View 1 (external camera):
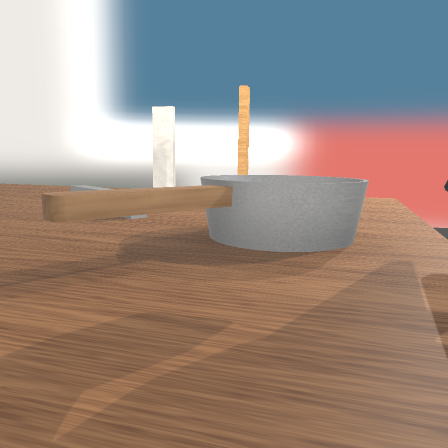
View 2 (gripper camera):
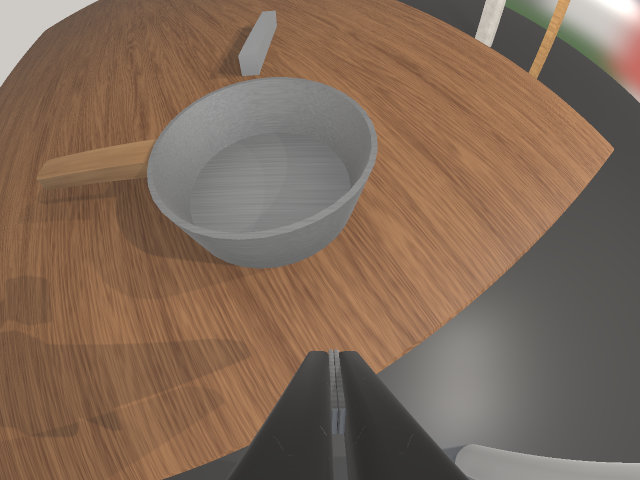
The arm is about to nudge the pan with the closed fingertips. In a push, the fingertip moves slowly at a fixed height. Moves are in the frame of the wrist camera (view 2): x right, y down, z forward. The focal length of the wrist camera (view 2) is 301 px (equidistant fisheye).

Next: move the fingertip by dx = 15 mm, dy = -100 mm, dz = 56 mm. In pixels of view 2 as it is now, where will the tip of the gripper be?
[354, 147]

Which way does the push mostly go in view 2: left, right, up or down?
up

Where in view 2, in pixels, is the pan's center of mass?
[250, 172]

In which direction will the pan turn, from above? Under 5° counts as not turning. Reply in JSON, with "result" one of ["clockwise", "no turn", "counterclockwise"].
{"result": "counterclockwise"}
